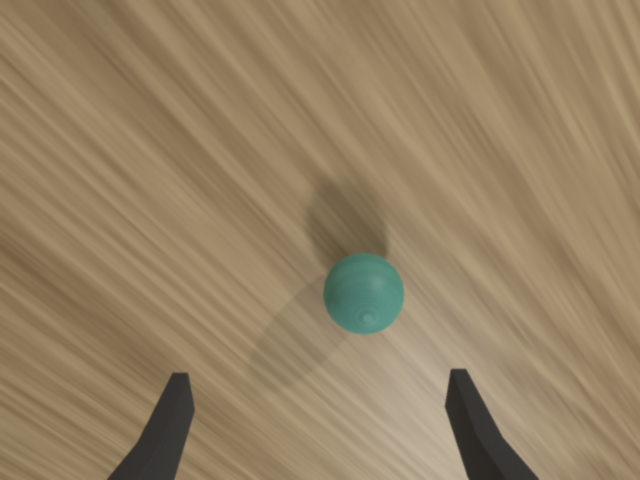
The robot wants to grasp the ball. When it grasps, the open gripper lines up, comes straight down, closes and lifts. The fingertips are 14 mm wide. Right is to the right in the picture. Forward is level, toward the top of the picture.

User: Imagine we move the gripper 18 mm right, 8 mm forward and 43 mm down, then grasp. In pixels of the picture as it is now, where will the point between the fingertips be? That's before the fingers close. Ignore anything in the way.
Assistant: (369, 279)

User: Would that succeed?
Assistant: No.

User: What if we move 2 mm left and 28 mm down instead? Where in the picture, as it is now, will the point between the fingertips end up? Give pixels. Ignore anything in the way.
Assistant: (312, 325)

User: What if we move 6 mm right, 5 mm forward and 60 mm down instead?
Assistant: (332, 263)

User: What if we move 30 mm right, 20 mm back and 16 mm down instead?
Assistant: (411, 396)

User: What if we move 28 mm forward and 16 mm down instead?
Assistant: (319, 273)

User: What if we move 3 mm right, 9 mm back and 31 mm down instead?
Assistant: (327, 342)

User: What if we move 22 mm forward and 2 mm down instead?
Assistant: (319, 322)

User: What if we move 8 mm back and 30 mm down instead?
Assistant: (318, 340)
